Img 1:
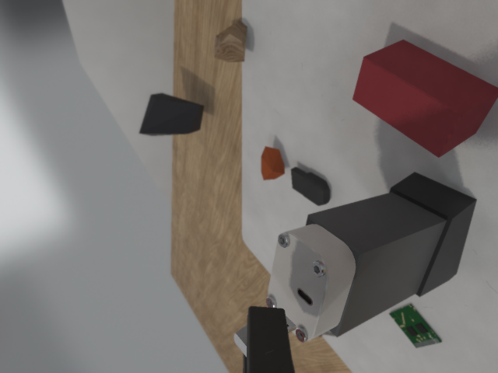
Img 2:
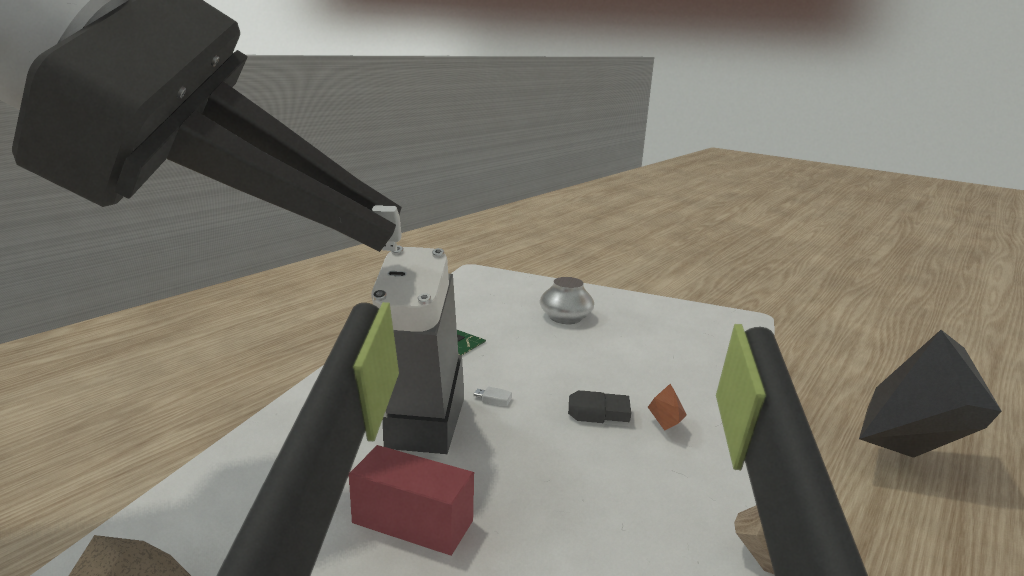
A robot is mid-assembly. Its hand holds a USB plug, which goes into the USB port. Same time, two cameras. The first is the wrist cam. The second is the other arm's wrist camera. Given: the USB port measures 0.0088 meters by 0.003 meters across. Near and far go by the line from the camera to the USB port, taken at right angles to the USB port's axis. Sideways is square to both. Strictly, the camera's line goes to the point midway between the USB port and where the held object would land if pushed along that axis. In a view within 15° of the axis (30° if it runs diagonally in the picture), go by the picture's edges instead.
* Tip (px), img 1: (290, 321)
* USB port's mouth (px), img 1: (304, 296)
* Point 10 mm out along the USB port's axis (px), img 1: (287, 304)
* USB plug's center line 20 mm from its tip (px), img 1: (251, 341)
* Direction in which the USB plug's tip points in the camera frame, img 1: [0.82, -0.20, 0.53]
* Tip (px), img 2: (389, 249)
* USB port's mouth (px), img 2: (397, 273)
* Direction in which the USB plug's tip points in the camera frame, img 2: [-0.02, 0.79, 0.61]
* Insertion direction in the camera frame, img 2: [-0.01, 0.76, 0.65]
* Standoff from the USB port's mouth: 11 mm
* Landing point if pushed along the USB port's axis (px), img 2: (391, 266)
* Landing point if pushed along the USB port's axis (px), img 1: (308, 313)
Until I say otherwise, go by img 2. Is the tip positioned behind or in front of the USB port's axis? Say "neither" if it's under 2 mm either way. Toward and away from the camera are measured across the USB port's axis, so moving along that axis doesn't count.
Behind
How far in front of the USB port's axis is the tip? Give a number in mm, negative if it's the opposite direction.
-7
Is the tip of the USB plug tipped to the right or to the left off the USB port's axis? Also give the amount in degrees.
Left, 1°
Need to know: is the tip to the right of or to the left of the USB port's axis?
Left
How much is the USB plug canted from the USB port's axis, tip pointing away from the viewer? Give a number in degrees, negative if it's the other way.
-3
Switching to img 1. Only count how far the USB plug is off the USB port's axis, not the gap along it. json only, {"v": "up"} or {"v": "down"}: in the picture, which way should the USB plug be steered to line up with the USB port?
{"v": "up"}
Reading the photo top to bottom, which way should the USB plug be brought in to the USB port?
Toward the top
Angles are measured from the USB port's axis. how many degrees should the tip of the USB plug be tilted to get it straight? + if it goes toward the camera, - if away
-3°
